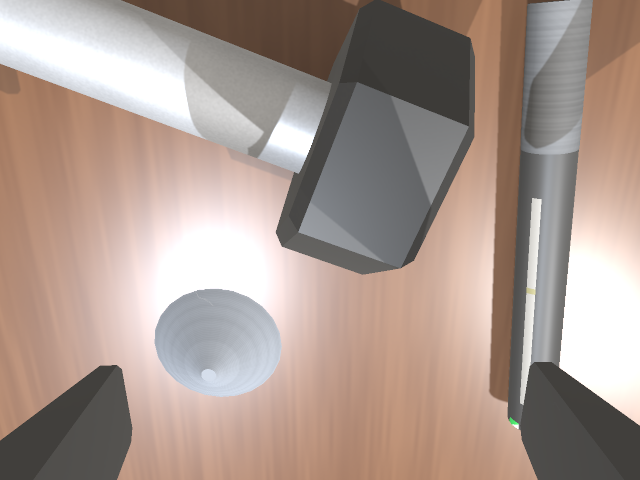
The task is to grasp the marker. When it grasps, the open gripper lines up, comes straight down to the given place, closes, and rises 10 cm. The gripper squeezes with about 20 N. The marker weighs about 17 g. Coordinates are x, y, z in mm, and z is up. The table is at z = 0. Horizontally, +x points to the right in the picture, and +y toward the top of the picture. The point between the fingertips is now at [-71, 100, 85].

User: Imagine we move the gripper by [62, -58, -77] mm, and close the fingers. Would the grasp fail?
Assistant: No.

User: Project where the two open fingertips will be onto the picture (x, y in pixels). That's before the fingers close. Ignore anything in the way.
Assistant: [394, 390] and [602, 389]

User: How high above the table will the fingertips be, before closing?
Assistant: 8 mm

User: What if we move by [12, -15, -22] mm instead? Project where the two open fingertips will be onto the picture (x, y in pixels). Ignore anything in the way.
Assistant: [215, 391] and [533, 389]

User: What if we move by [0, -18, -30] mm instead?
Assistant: [177, 380] and [472, 377]
